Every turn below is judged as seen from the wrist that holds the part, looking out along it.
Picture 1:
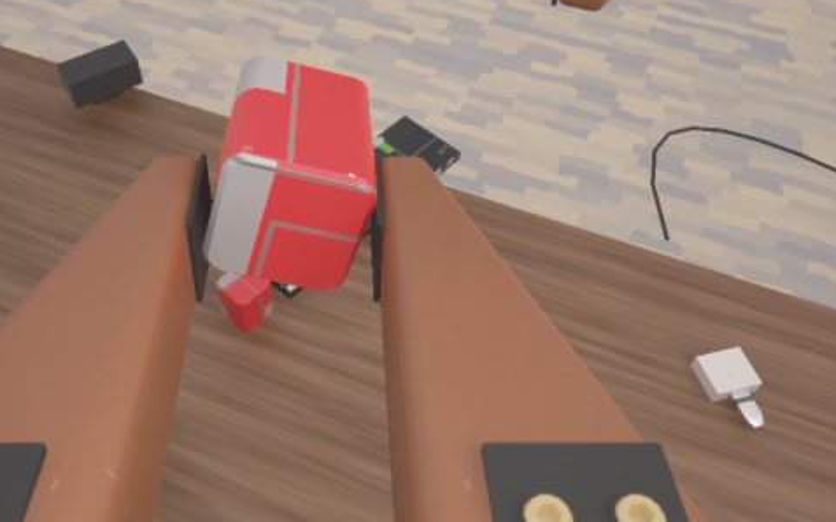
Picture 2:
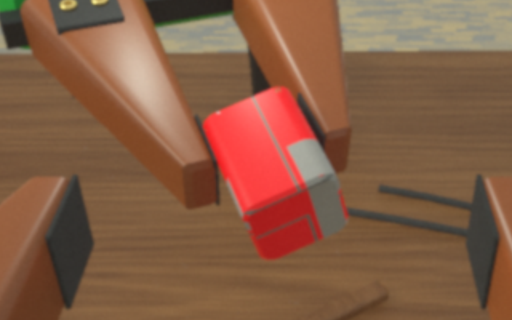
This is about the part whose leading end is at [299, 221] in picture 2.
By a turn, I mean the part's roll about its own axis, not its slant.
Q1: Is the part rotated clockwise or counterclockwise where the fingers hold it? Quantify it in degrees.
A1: clockwise, 16 deg
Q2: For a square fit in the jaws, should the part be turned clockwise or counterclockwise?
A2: counterclockwise
